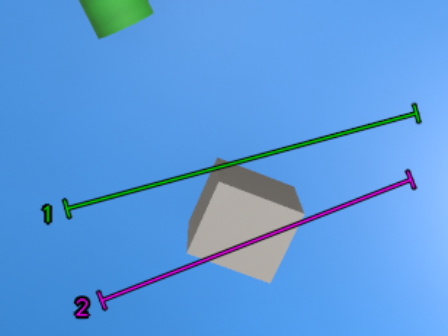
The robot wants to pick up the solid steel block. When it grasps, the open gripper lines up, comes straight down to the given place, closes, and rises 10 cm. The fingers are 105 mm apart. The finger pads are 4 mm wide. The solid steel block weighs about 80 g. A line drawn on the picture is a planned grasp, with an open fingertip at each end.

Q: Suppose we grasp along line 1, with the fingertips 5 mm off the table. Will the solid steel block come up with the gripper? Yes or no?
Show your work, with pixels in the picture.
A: Open fingertips: [66, 208] and [416, 113]
Way in: clear.
The fingers overlap it by 13 mm from their tips.
They meet a corner or a slope.
That's too steep for friction to hold.
Answer: No
